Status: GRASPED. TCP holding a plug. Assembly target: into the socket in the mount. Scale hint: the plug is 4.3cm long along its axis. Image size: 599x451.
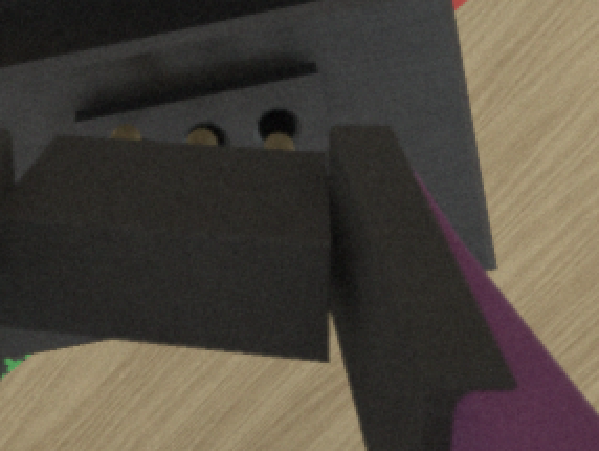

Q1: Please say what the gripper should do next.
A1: Tilt the plug's back end 8° to the right and 11° away from the viewer, pivoting on its tip. Turn it 12° anticlockwise, as seen from its back end. Shift the plug 0.0007 m to the right and 0.0040 m away from the viewer. Then slide it straight in.

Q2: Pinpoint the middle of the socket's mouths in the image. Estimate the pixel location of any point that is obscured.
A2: (206, 144)

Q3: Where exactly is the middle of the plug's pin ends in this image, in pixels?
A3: (201, 143)

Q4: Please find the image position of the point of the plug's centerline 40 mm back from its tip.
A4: (160, 272)

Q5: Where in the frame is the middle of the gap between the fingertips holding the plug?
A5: (170, 208)

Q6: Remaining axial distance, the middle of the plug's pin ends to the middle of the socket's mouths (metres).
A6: 0.0066 m

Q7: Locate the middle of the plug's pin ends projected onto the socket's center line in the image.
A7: (208, 166)

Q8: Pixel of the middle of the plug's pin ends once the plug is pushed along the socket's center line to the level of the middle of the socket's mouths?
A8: (200, 122)

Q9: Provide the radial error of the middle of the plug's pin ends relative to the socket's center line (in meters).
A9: 0.0041 m
